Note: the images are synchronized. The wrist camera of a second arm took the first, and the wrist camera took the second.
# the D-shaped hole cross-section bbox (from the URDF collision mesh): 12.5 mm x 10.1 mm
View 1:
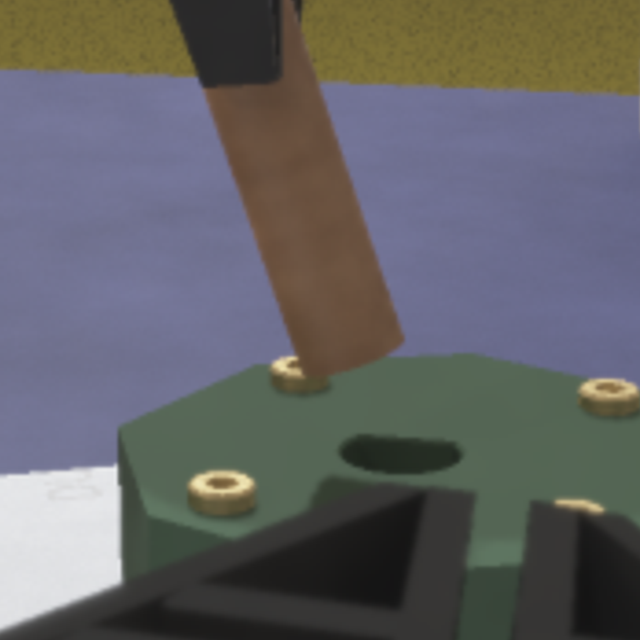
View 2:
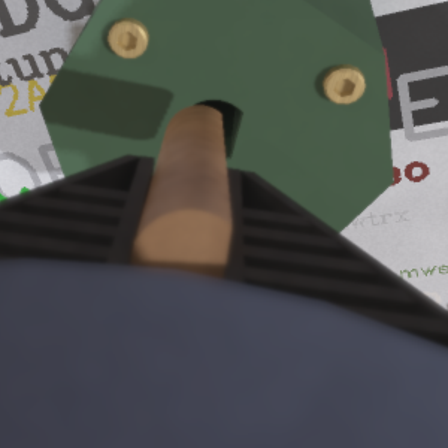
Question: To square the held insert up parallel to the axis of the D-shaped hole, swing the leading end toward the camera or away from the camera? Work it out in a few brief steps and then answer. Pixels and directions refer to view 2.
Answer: If it were straight, the held insert would be seen about 32° from end-on
It's seen about 12° from end-on
Its rear end leans 32 - 12 = 20° toward the camera, so its leading end points away from the camera
Answer: toward
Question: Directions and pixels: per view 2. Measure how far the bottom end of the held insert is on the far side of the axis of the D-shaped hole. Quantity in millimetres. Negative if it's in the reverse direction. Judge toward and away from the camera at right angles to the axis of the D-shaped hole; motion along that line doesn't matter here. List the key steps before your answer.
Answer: View 2: leading end at [198, 138], D-shaped hole at [213, 131]
View 1: leading end at [353, 356], D-shaped hole at [401, 451]
Let g be the gap along the axis, d the offset away from view 2's camera, and s the offset to the right in view 2
s ≈ -2.4 mm
In view 2 it looks 1.5 mm out along the axis: 0.52 g + 0.86 d + 0.02 s = 1.5
In view 1 it looks 9.5 mm out along the axis: 0.94 g - 0.04 d + 0.35 s = 9.5
Solving: g = 10.8 mm, d = -4.7 mm
Answer: -4.7
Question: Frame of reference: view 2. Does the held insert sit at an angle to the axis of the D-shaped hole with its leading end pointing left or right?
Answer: left
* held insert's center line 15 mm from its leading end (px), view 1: [305, 216]
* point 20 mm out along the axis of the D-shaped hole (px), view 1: [405, 264]
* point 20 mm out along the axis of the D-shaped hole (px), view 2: [203, 196]
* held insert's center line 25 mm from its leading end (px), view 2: [195, 179]
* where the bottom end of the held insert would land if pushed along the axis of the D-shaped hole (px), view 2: [204, 106]
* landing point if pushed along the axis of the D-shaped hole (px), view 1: [351, 456]
